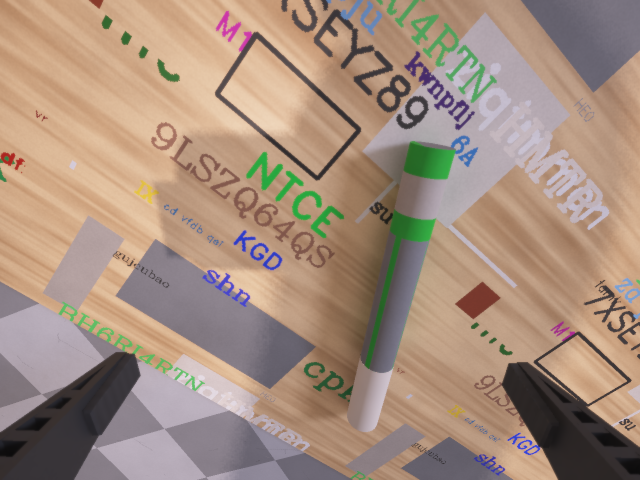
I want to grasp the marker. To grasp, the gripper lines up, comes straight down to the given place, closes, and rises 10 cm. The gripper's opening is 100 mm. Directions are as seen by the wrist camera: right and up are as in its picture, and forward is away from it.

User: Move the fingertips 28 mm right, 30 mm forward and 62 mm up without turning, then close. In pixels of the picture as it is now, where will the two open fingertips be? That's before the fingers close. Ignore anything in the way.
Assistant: (260, 162) and (536, 167)

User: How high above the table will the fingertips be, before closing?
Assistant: 8 mm

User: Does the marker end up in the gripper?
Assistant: Yes
